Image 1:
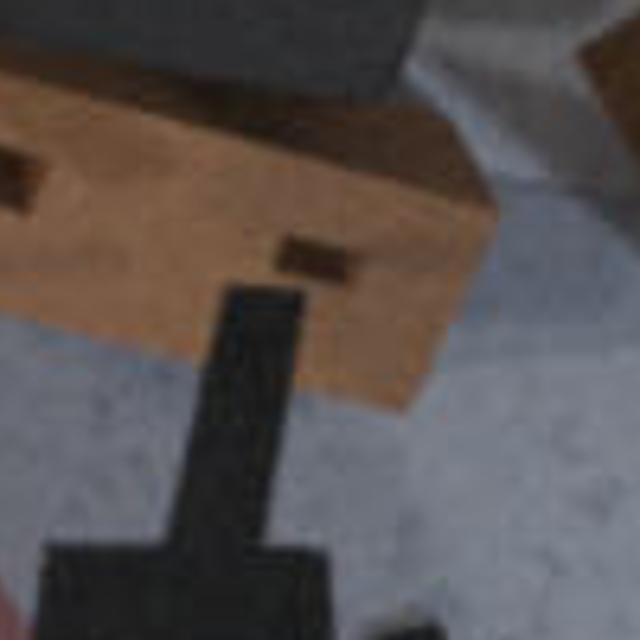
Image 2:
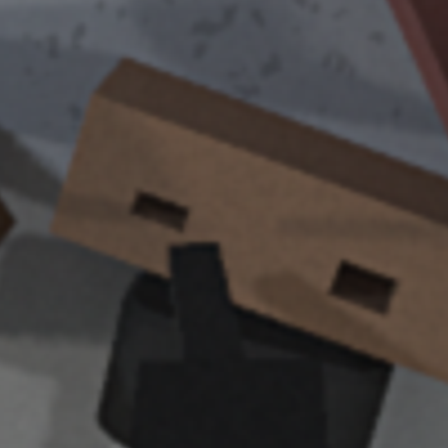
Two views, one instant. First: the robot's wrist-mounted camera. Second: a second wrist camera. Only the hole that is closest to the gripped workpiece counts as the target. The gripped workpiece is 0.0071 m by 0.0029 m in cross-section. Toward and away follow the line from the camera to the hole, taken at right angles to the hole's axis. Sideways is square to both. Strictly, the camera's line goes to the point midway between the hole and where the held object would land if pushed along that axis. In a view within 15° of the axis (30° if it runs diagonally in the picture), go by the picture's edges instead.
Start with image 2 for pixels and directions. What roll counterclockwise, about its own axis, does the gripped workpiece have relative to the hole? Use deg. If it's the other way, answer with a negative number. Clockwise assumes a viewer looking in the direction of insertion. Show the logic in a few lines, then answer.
Across its tip, its midline runs from (167,252) to (218,250)
Matched to the hole, that would run from (168,244) to (217,258)
So it's rolled about 19° counterclockwise
Final answer: +19
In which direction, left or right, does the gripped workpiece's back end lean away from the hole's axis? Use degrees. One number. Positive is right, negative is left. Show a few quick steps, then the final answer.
Tip at (192,251)
30 mm back along its center line: (210,345)
If it were straight, that would be at (146,340)
The difference has a component of 58.2 px right
At about 8.24 px/mm, that's 58.2 / 8.24 = 7.1 mm
Its back end leans asin(7.1 / 30) = 14° that way, so its tip points left
Final answer: +14
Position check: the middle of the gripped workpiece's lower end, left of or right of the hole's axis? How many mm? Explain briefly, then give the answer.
Tip at (192,251), hole at (160,210)
Gap along the axis ≈ 10.0 mm
Pushed straight in, it lands at (206,226)
Its miss has a component of 47.6 px right
Scale that way ≈ 6.99 px/mm
Offset = 47.6 / 6.99 = 6.8 mm
Final answer: 6.8 mm right
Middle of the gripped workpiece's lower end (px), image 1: (265,298)
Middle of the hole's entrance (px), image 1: (319,262)
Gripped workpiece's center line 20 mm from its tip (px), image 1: (241,412)
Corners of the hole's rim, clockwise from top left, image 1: (285,232), (368,254), (352,290), (270,269)
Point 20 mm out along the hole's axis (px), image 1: (362,372)
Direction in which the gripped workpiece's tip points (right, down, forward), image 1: [0.13, -0.50, 0.86]
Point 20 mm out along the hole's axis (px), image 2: (129,262)
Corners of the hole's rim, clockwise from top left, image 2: (137,188), (190,209), (182,232), (129,212)
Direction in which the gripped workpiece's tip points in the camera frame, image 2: [-0.08, -0.40, 0.91]
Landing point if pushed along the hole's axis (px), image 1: (247,245)
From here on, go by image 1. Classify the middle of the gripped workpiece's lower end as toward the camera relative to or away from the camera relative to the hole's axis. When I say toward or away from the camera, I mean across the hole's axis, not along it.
Toward
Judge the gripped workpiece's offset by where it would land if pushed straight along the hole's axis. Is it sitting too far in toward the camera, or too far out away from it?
Too far in toward the camera
